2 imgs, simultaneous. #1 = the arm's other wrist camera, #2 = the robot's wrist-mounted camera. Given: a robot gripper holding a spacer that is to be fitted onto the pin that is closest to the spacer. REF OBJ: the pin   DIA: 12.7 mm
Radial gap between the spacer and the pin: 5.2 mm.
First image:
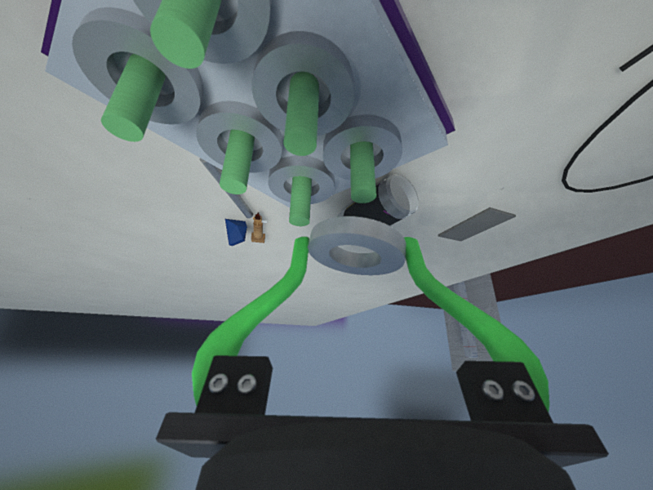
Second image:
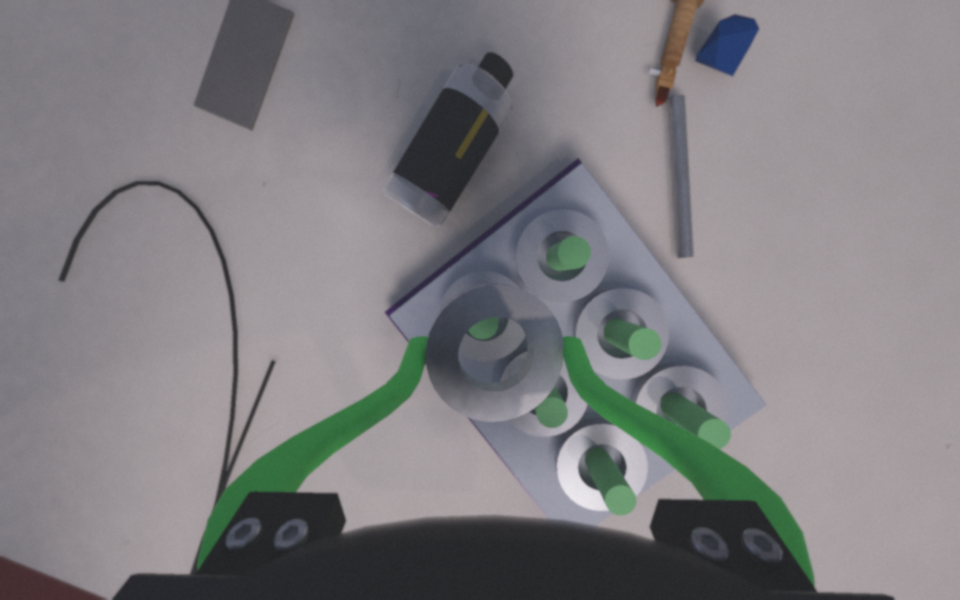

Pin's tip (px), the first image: x=363, y=196
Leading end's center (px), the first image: x=357, y=242
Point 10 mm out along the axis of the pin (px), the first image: x=364, y=213
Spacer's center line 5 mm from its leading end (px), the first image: x=355, y=251
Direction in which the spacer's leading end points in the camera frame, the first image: [0.18, -0.88, 0.43]
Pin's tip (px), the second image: x=482, y=323
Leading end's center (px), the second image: x=492, y=348
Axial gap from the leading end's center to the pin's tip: 27.2 mm
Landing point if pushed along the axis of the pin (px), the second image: x=492, y=335
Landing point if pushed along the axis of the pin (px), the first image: x=355, y=191
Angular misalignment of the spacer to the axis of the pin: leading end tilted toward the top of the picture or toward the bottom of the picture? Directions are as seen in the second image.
Up
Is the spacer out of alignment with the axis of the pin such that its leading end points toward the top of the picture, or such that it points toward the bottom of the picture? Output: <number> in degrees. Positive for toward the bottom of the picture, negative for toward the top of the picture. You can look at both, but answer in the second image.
-3.5
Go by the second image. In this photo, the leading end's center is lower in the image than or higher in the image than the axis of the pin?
Lower
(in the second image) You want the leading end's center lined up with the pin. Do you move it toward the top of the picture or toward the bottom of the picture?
Up
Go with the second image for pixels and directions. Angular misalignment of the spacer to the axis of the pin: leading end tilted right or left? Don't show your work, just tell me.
Left
